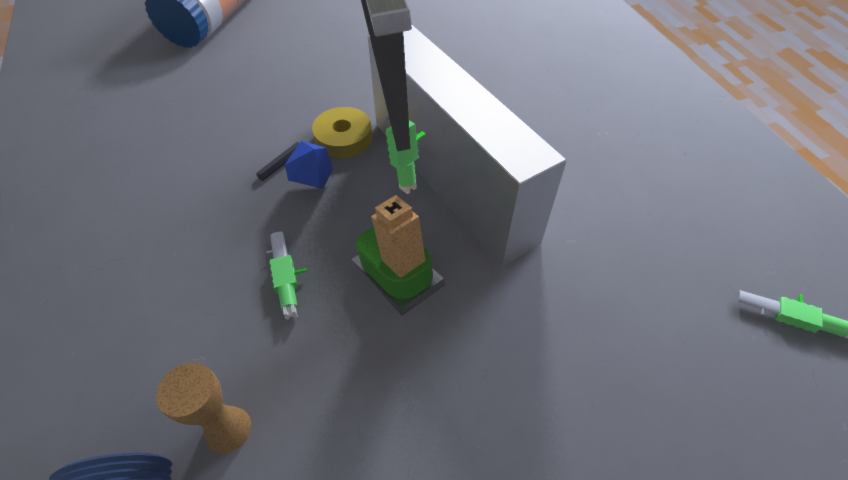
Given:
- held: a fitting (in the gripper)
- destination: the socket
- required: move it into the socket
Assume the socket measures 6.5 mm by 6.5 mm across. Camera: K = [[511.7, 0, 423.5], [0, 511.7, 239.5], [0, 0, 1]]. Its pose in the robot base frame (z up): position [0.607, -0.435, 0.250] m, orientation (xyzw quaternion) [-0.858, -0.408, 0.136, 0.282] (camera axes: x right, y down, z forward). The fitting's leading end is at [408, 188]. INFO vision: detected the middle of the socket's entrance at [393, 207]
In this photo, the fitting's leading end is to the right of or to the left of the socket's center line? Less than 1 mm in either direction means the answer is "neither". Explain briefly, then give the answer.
Leading end at [408, 188], socket at [393, 207]
Gap along the axis ≈ 1.6 mm
Pushed straight in, it lands at [408, 190]
Its miss has a component of 18.1 px right
Scale that way ≈ 2.03 px/mm
Offset = 18.1 / 2.03 = 8.9 mm
Final answer: Right
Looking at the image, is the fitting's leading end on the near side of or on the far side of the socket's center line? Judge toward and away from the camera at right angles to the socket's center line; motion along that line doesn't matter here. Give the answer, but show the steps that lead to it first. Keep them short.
Leading end at [408, 188], socket at [393, 207]
Gap along the axis ≈ 1.6 mm
Pushed straight in, it lands at [408, 190]
Its miss has a component of 13.9 px to the far side
Scale that way ≈ 1.35 px/mm
Offset = 13.9 / 1.35 = 10.3 mm
Final answer: Far side
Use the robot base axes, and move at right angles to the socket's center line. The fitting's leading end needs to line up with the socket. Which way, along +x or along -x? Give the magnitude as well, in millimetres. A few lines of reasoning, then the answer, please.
Move right ≈ -8.9 mm, along [0.50, 0.86, 0.08]
Move to the far side ≈ -10.3 mm, along [-0.85, 0.50, -0.13]
x: -8.9 × 0.5 + -10.3 × -0.85 = 4.3 mm
Final answer: +x, 4.3 mm
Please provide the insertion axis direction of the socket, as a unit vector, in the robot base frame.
[0.15, 0.00, -0.99]
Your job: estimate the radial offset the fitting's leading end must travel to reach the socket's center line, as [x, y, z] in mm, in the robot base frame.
[4.4, -12.8, 0.7]
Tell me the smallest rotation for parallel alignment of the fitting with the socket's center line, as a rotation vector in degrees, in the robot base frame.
[0, -3, 0]
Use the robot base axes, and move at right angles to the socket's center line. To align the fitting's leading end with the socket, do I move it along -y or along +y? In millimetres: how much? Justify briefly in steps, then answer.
Move right ≈ -8.9 mm, along [0.50, 0.86, 0.08]
Move to the far side ≈ -10.3 mm, along [-0.85, 0.50, -0.13]
y: -8.9 × 0.86 + -10.3 × 0.5 = -12.8 mm
Final answer: -y, 12.8 mm
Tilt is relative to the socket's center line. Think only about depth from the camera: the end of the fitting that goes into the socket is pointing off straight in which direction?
Away from the camera
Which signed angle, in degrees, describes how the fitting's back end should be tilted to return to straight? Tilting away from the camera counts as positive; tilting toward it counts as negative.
+3°
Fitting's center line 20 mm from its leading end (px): [404, 157]
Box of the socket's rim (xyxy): [384, 201, 401, 214]
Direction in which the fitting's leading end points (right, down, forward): [0.07, 0.65, 0.76]
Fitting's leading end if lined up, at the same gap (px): [392, 205]
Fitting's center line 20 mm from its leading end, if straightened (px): [402, 156]
